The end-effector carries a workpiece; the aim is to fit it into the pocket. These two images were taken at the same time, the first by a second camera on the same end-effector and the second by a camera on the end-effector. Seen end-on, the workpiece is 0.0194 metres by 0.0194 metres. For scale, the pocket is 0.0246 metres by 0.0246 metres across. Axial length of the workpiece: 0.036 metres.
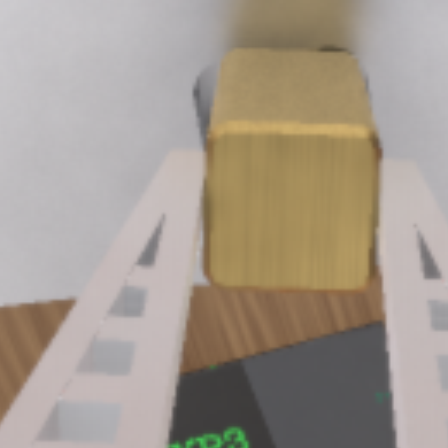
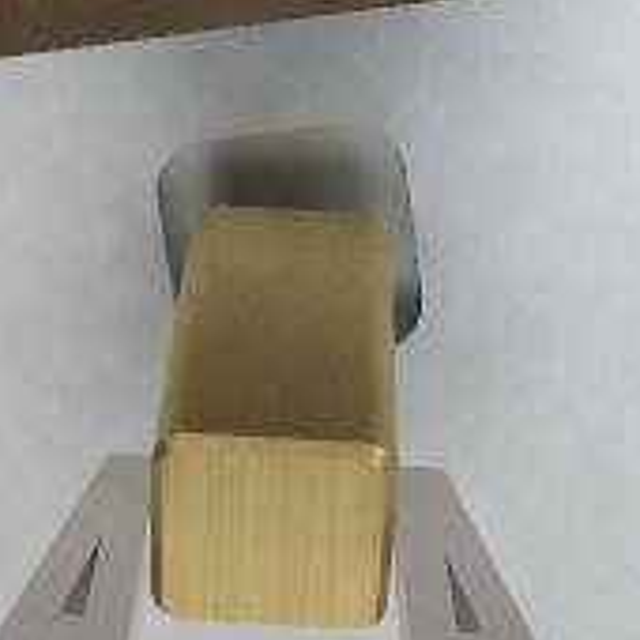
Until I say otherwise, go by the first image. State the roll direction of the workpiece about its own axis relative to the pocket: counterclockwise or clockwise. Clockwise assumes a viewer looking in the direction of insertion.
clockwise
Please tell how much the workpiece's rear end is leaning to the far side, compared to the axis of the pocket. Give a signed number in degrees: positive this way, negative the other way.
-10
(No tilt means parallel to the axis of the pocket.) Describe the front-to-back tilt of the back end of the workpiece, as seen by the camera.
Leaning toward the camera
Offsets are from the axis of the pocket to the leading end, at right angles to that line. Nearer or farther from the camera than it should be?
nearer
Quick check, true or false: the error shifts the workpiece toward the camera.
True
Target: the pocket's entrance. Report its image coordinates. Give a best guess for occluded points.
(287, 132)
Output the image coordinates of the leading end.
(288, 116)
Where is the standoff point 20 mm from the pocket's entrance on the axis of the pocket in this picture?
(284, 207)
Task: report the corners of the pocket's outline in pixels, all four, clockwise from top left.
(187, 63), (363, 42), (383, 199), (215, 217)
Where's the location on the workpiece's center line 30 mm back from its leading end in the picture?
(290, 191)
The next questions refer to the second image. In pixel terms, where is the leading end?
(288, 288)
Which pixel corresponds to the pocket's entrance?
(290, 248)
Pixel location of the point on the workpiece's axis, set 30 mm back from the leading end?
(274, 490)
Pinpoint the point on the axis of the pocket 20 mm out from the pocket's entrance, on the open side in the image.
(289, 333)
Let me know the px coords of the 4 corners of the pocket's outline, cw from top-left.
(148, 147), (399, 115), (428, 346), (186, 375)
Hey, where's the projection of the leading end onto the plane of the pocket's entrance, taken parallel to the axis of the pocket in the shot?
(288, 281)
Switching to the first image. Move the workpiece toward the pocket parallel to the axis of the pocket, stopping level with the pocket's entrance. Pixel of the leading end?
(288, 110)
